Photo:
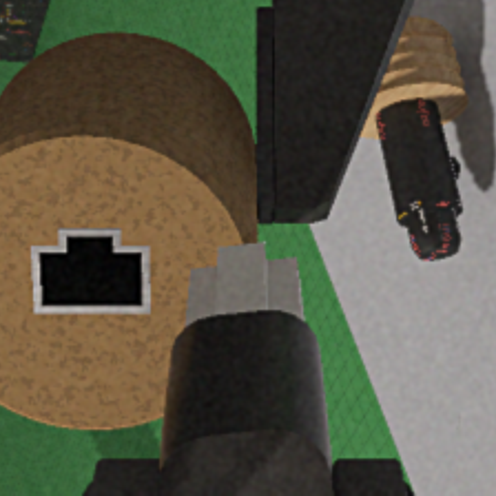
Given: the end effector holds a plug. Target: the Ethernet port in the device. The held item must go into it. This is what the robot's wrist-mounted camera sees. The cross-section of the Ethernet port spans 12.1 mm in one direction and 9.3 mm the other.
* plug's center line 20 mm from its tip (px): (247, 399)
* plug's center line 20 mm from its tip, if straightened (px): (247, 399)
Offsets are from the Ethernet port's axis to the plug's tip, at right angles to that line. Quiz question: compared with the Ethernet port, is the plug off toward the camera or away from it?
Toward it
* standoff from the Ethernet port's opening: 1.0 cm
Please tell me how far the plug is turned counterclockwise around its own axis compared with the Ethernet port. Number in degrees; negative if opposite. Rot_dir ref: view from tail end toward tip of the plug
7
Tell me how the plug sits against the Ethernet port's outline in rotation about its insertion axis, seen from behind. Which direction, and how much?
Counterclockwise, 7 degrees
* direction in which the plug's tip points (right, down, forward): [0.00, -0.26, 0.97]
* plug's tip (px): (247, 289)
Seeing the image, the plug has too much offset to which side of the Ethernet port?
The right
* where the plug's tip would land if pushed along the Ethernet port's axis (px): (247, 245)
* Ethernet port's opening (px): (91, 279)
